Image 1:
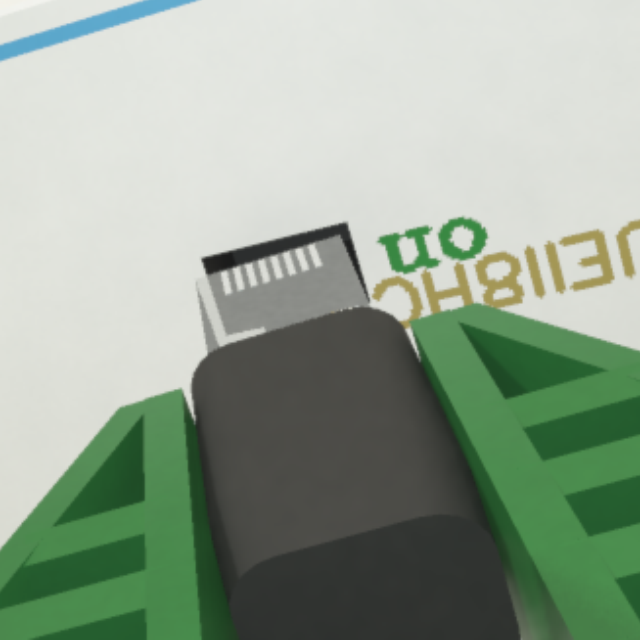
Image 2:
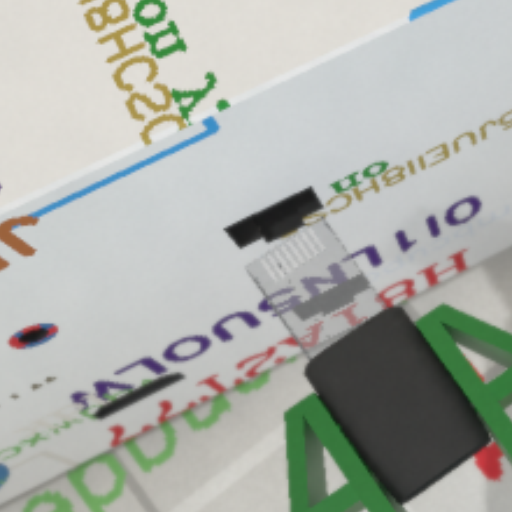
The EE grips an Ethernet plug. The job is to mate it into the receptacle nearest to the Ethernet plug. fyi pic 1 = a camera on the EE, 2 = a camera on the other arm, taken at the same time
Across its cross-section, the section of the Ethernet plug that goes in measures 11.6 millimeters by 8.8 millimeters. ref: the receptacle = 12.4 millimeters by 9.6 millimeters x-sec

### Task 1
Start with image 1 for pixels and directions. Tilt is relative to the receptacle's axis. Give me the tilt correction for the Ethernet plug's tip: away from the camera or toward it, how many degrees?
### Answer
Away from the camera, 5°

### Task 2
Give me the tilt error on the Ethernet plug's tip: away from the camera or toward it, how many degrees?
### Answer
Toward the camera, 5°

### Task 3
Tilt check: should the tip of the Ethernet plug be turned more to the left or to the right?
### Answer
right

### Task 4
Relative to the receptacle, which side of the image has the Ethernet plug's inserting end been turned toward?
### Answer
Left

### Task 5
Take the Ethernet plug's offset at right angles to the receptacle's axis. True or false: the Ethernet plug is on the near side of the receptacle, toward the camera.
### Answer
True

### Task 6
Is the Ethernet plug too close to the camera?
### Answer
Yes.
